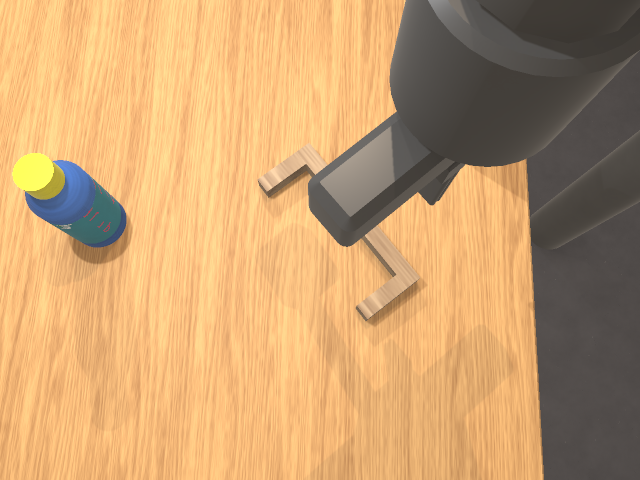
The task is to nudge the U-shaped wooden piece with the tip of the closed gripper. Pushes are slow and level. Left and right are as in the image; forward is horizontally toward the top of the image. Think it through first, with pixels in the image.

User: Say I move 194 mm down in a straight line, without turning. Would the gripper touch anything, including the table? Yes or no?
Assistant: Path of the gripper's tip: (422, 188) to (383, 260)
Height above the table: 194 mm to 0 mm
After 178 mm, a finger hits the U-shaped wooden piece at (393, 264).
Answer: Yes
